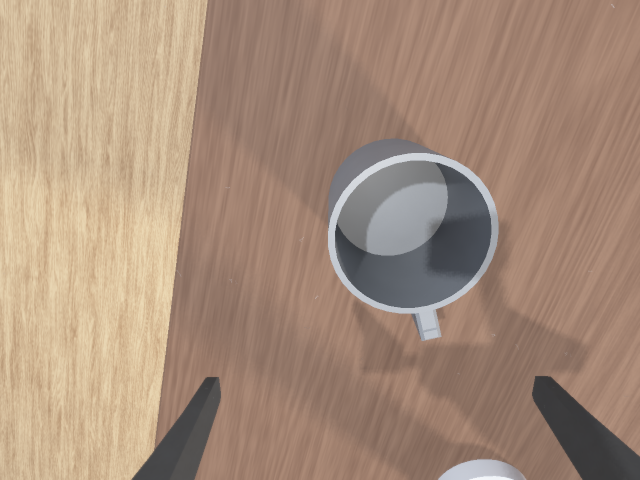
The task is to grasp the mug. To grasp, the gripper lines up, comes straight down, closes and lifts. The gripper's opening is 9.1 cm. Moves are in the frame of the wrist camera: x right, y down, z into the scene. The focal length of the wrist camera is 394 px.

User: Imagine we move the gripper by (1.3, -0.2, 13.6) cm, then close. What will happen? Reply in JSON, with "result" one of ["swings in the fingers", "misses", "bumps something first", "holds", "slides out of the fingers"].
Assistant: {"result": "holds"}
